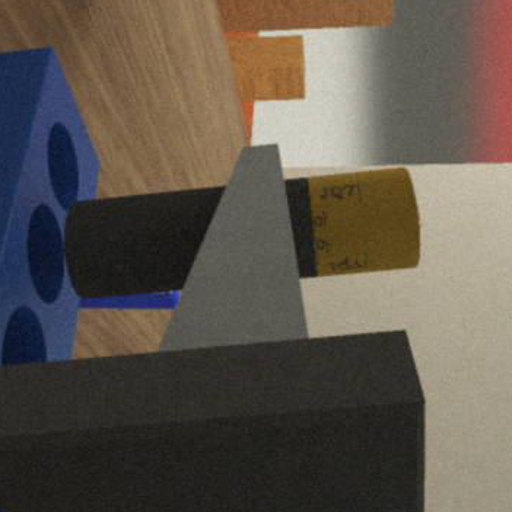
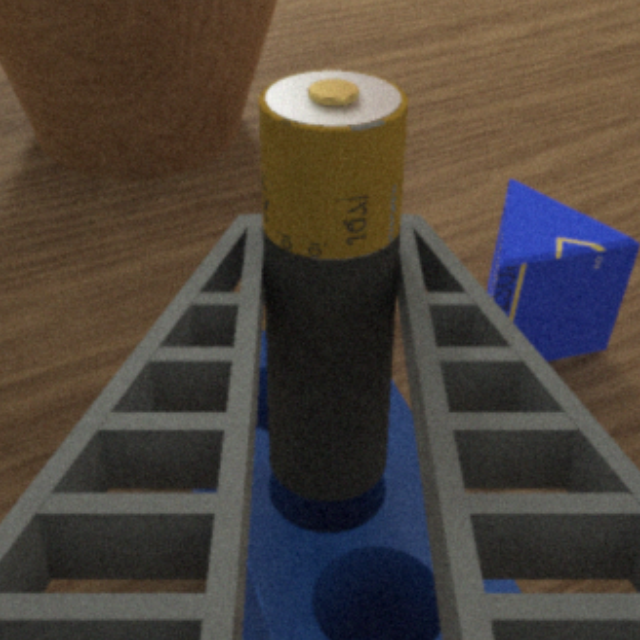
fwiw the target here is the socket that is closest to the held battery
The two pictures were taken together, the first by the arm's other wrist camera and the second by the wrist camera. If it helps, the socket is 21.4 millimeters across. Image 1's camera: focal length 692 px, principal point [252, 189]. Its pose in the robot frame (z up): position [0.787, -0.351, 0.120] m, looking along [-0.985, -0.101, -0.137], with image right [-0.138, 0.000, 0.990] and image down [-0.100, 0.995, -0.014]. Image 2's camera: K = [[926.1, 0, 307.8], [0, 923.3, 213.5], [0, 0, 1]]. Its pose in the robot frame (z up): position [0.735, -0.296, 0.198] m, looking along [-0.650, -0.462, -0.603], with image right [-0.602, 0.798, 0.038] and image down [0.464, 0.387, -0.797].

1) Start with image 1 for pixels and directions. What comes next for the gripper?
It's lined up and straight, so push it straight in.
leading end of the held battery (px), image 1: [79, 250]
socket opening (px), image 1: [47, 253]
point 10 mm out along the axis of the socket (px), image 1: [93, 249]
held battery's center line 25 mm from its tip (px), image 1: [195, 238]
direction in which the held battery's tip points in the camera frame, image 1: [-0.99, 0.10, 0.06]
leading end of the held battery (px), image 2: [328, 457]
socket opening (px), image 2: [327, 486]
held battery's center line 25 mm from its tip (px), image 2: [329, 347]
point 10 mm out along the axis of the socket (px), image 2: [327, 446]
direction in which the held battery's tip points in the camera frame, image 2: [0.00, 0.86, 0.51]
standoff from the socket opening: 7.1 mm
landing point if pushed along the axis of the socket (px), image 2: [327, 485]
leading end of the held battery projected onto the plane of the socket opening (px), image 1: [47, 253]
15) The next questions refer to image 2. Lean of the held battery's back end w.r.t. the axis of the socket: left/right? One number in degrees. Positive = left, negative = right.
+0.1
